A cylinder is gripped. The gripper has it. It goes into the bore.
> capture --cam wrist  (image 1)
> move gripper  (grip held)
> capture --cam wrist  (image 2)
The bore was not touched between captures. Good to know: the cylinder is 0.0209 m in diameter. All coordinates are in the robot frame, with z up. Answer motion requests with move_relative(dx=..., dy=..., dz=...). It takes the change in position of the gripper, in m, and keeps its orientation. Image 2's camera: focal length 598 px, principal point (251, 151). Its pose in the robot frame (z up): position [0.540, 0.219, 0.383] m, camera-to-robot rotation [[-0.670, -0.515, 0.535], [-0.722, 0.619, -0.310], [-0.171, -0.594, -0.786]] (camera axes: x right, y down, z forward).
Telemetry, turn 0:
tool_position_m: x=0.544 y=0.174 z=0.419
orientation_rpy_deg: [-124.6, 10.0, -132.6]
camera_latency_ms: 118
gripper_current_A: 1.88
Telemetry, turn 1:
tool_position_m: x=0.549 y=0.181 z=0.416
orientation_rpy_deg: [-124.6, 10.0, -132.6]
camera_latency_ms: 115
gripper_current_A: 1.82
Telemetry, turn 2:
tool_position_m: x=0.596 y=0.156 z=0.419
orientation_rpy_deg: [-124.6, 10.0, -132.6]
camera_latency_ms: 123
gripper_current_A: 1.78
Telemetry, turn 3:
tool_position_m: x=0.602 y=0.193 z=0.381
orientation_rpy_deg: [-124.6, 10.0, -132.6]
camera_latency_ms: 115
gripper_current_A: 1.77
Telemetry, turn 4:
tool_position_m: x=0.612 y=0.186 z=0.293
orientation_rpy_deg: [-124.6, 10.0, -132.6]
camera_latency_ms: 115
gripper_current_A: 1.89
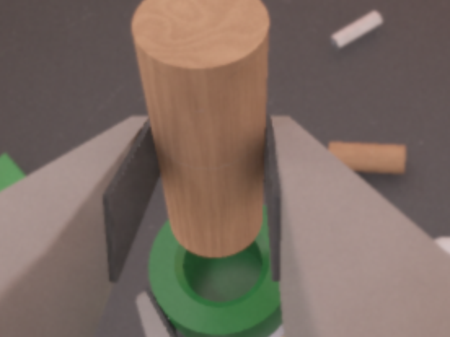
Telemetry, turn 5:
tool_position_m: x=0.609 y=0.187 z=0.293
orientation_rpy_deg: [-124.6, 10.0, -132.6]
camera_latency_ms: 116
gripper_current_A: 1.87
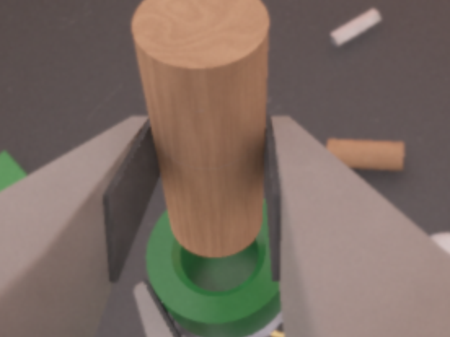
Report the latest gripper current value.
1.87 A
